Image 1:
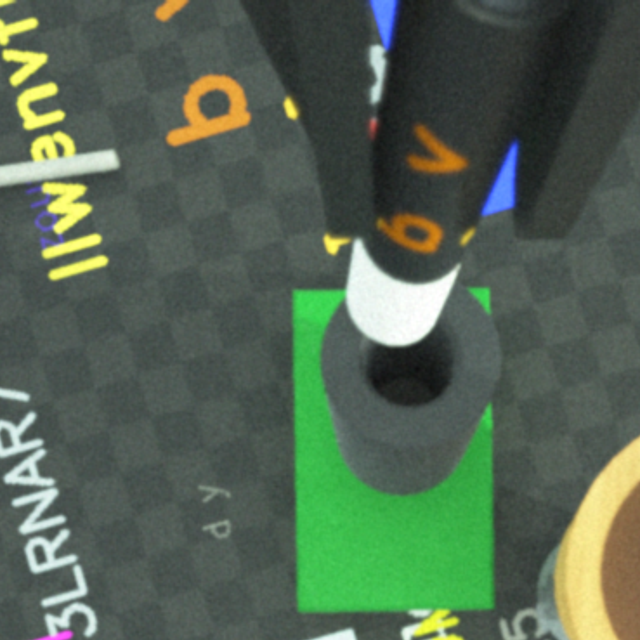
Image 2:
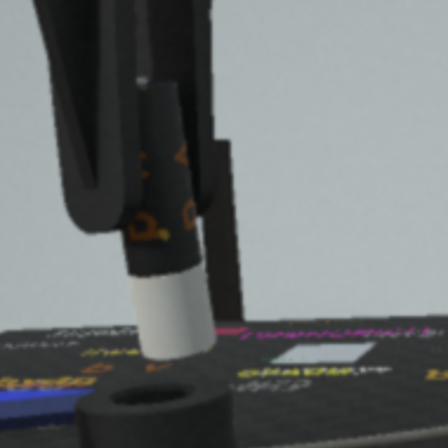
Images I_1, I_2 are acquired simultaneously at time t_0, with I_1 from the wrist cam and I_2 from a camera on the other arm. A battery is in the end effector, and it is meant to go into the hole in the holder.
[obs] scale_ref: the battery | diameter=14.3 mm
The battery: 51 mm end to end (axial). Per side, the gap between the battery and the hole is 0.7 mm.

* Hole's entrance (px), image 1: (410, 358)
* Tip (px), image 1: (392, 300)
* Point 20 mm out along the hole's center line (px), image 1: (418, 294)
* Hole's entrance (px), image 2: (152, 393)
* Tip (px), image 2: (179, 348)
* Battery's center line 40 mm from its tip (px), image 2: (144, 139)
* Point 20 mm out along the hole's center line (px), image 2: (141, 290)
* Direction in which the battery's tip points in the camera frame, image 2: [0.10, 0.94, 0.33]
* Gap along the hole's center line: 8.5 mm
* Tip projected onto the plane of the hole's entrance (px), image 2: (184, 391)
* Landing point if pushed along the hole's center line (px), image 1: (391, 326)
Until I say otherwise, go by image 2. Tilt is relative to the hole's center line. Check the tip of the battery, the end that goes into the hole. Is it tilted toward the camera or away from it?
Away from it
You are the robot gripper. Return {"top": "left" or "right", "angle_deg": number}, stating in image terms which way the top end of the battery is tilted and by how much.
{"top": "left", "angle_deg": 4}
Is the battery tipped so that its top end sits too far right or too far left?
left
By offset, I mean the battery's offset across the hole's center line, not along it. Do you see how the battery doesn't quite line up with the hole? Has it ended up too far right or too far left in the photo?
It's ended up too far right.
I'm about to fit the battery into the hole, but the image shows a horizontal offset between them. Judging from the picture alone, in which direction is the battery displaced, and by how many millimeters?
Right, 6.1 mm.
